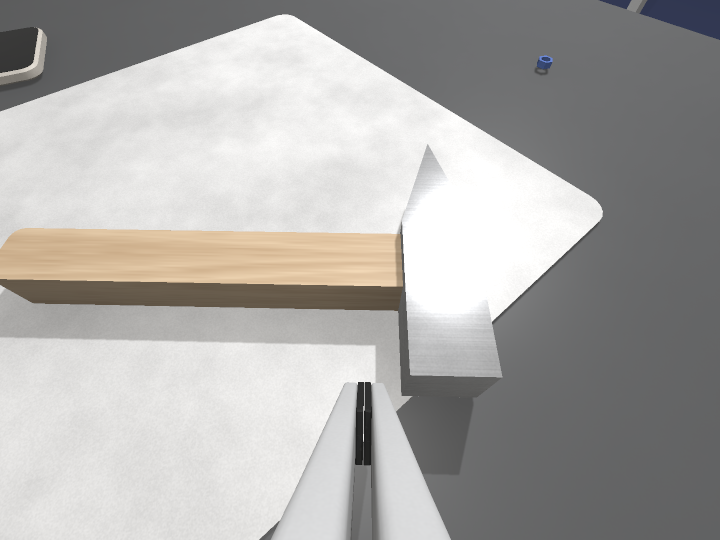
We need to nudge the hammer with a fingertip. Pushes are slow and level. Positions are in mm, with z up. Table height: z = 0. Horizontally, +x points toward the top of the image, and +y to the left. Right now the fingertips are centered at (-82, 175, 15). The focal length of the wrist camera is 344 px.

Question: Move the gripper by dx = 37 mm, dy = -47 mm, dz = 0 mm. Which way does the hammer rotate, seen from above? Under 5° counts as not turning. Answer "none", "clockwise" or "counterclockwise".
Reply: counterclockwise

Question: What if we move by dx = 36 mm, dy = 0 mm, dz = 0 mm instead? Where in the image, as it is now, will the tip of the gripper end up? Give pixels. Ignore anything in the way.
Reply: (363, 311)

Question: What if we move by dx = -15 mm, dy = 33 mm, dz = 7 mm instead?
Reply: (256, 452)

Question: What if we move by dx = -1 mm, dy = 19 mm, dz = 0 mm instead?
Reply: (309, 409)
